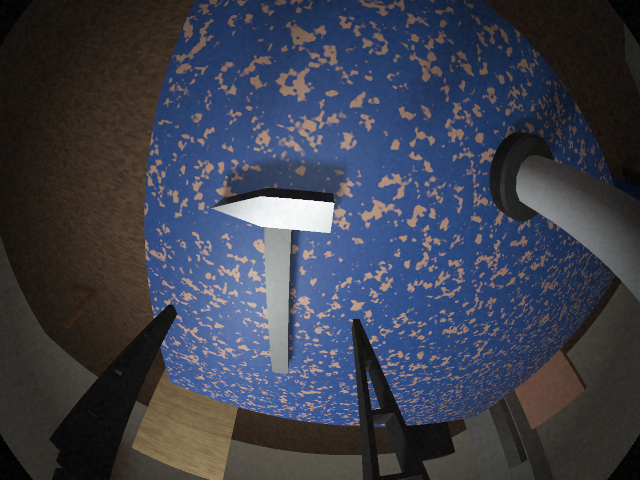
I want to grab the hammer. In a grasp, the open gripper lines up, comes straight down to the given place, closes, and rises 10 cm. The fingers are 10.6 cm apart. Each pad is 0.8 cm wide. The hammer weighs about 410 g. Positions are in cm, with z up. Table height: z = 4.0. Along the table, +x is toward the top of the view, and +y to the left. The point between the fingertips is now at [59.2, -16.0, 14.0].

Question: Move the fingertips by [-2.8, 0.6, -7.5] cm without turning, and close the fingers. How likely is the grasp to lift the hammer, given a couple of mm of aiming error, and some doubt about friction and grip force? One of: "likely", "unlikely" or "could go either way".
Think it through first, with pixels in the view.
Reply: Open fingertips: [218, 275] and [334, 280]
Their height above the table: 2.5 cm
Way in: clear.
Between the pads: nothing. They close 0.7 cm short of it.
Answer: unlikely
